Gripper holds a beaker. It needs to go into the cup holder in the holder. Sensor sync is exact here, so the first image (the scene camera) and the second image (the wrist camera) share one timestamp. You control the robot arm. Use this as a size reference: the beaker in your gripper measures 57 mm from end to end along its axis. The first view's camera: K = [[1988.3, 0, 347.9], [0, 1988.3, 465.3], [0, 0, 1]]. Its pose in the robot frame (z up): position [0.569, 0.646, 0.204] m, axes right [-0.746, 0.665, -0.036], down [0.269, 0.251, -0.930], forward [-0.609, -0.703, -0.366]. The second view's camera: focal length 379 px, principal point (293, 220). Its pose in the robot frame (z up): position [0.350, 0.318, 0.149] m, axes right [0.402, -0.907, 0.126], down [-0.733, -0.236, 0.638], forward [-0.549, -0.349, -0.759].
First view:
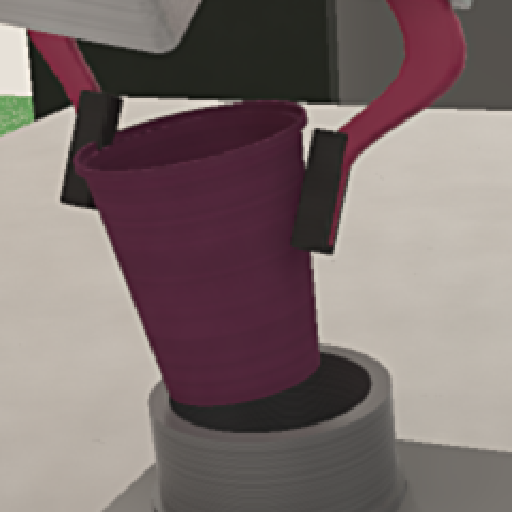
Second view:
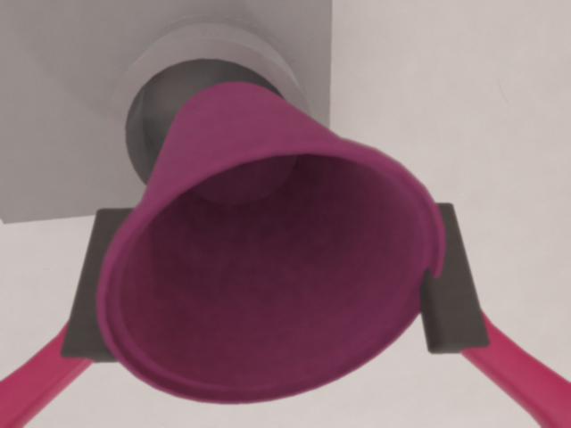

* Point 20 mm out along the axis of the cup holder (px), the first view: (262, 309)
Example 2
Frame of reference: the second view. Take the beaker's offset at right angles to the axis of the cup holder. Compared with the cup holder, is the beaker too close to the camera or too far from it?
Too close
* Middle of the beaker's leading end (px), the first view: (243, 374)
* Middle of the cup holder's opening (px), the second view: (215, 148)
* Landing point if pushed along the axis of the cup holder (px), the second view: (237, 144)
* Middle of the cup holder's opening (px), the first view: (270, 389)
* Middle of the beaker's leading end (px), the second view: (237, 149)
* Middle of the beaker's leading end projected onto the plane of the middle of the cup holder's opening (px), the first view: (245, 387)
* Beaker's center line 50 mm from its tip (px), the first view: (196, 166)
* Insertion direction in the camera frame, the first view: [0.07, 0.90, 0.44]
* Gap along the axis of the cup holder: 3.3 mm
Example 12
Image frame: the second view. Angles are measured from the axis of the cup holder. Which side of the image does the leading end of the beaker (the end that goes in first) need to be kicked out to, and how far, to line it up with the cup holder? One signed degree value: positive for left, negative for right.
-8°
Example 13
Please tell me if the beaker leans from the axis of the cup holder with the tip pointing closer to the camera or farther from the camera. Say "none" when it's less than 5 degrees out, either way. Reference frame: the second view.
none
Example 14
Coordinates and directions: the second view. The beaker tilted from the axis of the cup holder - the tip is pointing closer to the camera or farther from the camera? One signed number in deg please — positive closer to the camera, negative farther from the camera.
-1
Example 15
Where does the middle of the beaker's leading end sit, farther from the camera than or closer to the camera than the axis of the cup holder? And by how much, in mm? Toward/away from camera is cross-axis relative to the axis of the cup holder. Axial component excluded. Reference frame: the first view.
Farther, 2.3 mm
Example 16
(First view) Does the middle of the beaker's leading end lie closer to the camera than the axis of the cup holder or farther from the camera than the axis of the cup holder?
Farther
